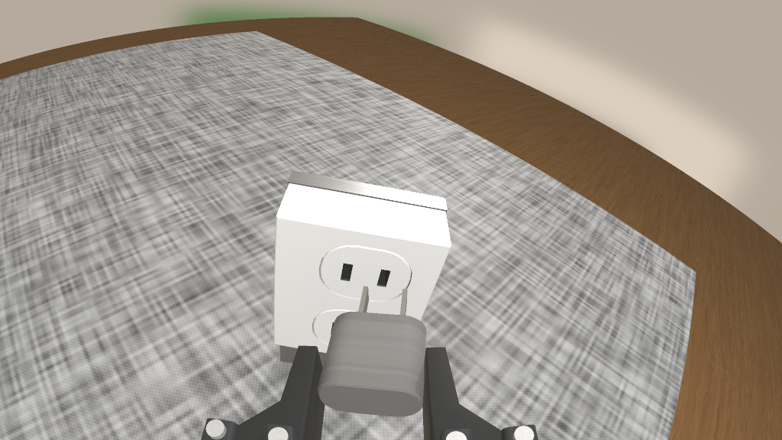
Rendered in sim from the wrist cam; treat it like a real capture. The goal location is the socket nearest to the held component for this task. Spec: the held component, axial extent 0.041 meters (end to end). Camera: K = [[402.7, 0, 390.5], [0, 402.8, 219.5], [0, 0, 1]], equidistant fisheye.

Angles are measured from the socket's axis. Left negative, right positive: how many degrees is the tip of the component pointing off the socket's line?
5°

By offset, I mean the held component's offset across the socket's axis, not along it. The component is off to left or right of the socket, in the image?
Right

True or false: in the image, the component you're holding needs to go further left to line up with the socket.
True

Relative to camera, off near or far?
Far

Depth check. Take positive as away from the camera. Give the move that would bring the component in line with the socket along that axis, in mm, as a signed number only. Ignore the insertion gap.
-1.3

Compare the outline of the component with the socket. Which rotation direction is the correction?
Clockwise

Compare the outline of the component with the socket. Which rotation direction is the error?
Counterclockwise
